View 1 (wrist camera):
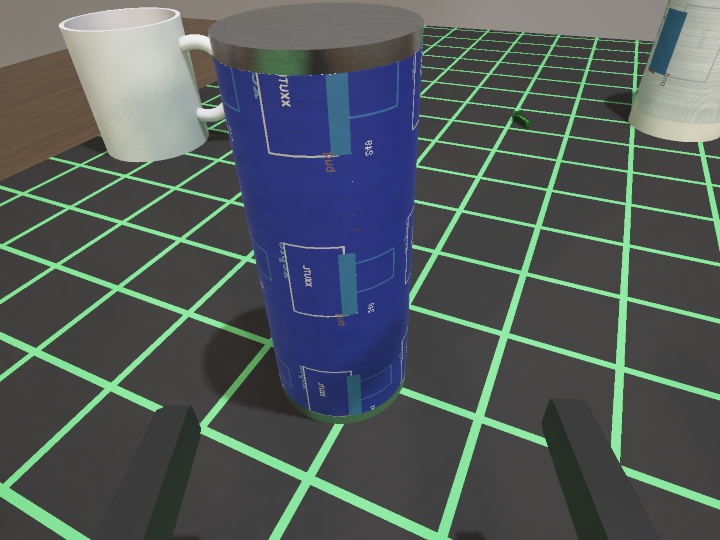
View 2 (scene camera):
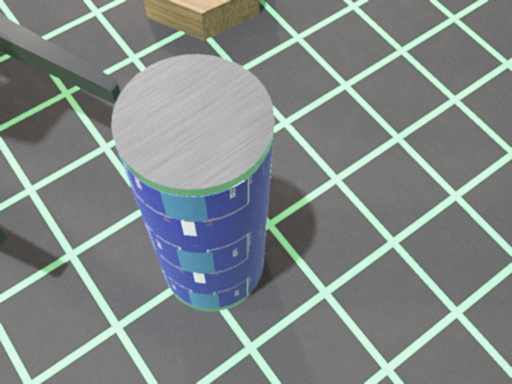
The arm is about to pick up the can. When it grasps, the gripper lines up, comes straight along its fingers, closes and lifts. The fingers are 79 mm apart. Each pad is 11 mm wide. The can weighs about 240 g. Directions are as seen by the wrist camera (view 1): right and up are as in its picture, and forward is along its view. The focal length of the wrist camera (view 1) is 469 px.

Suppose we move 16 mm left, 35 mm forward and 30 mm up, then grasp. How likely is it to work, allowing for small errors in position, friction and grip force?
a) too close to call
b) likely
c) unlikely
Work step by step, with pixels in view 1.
Open fingertips: (183, 280) and (446, 274)
Their height above the table: 69 mm
Way in: clear.
The fingers overlap it by 5 mm from their tips.
They meet a corner or a slope.
That's too steep for friction to hold.
Answer: c
